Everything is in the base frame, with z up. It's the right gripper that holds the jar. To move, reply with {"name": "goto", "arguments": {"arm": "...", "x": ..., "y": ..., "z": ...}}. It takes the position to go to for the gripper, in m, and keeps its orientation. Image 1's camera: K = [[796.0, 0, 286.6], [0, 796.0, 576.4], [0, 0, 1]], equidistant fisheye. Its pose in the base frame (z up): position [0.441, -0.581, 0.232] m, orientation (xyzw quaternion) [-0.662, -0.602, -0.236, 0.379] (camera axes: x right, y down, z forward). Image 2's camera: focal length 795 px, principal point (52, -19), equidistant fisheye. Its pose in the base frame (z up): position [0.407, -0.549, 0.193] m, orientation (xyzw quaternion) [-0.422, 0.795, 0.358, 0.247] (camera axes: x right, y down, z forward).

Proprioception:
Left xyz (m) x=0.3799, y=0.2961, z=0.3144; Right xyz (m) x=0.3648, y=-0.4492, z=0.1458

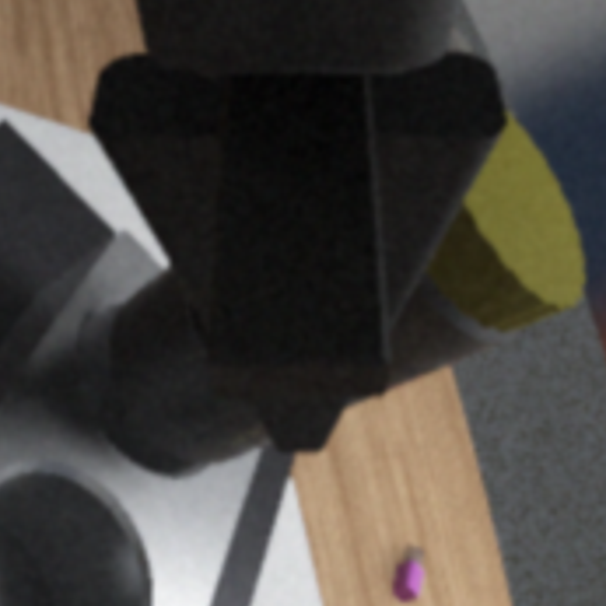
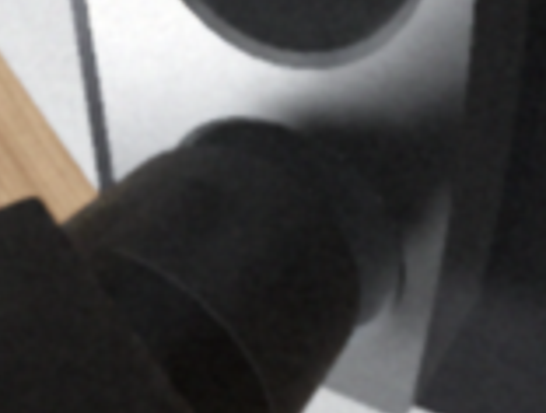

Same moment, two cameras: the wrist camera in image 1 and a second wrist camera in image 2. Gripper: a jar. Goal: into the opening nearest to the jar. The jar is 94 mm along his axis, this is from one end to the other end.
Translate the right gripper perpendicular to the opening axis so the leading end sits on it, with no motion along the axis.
{"name": "goto", "arguments": {"arm": "right", "x": 0.3604, "y": -0.4456, "z": 0.1458}}
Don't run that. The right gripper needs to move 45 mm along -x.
{"name": "goto", "arguments": {"arm": "right", "x": 0.3198, "y": -0.4492, "z": 0.1458}}
